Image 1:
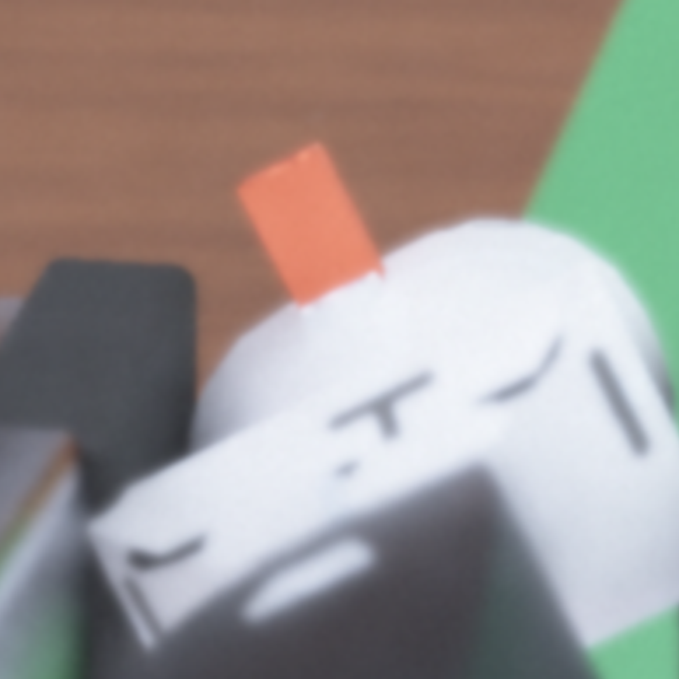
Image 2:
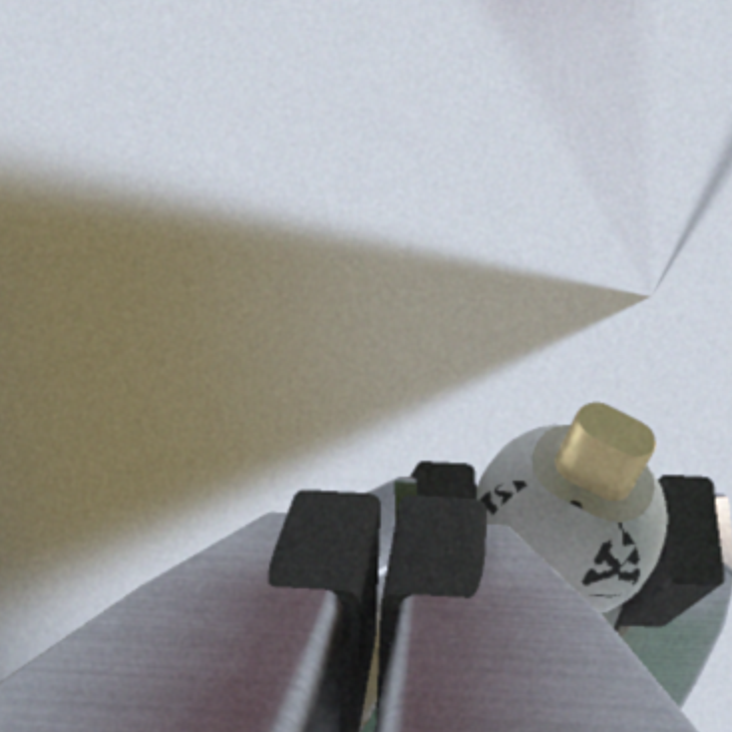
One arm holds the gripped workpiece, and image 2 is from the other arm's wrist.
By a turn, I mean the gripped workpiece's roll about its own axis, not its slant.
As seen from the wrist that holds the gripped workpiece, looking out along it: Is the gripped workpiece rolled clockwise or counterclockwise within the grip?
counterclockwise

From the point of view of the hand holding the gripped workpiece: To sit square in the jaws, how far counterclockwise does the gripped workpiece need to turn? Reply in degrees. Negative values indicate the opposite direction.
-30

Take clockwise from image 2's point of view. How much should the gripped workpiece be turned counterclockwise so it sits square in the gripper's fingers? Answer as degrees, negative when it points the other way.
30

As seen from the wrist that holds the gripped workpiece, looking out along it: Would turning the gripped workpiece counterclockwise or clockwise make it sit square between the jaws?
clockwise
